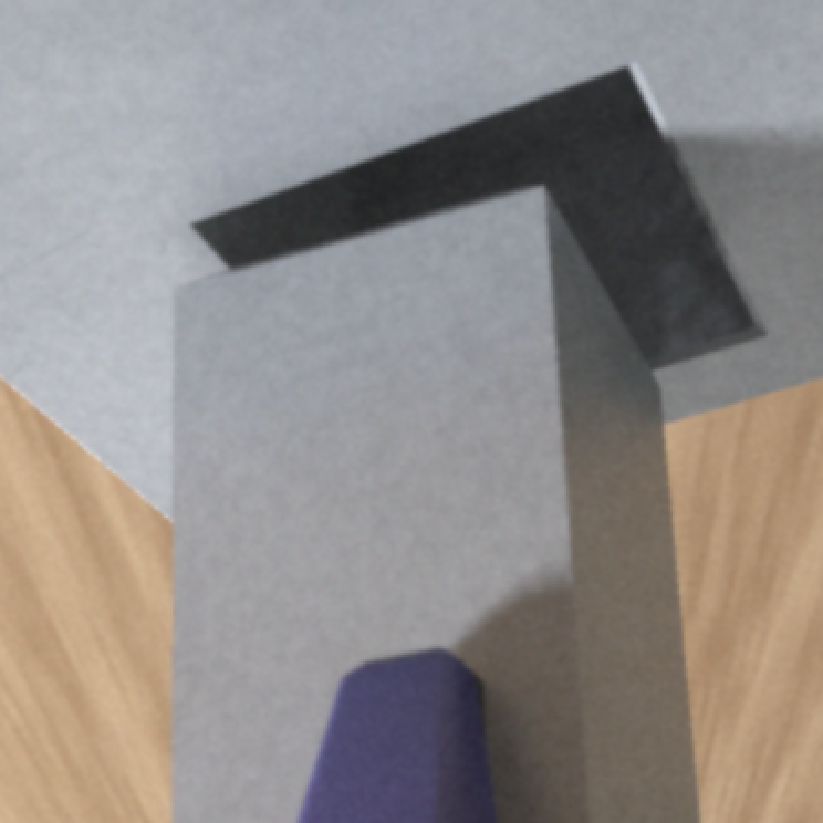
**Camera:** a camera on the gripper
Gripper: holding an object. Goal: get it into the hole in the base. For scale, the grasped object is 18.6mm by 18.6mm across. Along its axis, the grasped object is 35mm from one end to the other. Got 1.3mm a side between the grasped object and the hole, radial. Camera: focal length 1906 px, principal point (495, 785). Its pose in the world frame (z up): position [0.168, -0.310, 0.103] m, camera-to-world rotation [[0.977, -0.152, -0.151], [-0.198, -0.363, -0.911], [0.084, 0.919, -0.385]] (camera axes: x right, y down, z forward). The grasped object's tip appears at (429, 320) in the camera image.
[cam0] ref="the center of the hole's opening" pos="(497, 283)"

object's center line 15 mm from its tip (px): (442, 591)
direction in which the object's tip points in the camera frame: [-0.05, -0.94, 0.33]
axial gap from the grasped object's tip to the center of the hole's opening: 0.09 cm
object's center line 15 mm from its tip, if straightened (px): (451, 582)
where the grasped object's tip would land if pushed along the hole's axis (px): (428, 304)

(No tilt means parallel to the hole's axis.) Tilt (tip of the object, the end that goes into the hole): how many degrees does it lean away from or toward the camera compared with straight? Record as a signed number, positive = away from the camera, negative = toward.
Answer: -3°

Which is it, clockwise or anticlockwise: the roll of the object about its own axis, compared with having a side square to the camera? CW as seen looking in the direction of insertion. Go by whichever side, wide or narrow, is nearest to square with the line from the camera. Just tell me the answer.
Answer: anticlockwise

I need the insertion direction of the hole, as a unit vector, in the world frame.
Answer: [0.00, 0.00, -1.00]

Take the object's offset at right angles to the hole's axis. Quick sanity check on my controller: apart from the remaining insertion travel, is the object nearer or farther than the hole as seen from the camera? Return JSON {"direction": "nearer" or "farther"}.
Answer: {"direction": "farther"}

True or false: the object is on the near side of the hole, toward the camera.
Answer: False

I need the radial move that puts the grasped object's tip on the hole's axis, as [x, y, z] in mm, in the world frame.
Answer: [3.7, 0.6, 0.0]

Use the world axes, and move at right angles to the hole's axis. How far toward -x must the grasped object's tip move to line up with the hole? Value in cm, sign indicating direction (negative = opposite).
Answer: -0.37

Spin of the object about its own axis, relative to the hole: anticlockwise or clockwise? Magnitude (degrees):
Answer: clockwise, 2 degrees

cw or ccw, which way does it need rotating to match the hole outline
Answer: ccw

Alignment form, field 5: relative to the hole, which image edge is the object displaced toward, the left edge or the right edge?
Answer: Left edge

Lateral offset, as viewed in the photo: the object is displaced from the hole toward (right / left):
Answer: Left

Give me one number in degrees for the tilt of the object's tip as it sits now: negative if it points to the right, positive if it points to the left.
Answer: -2°
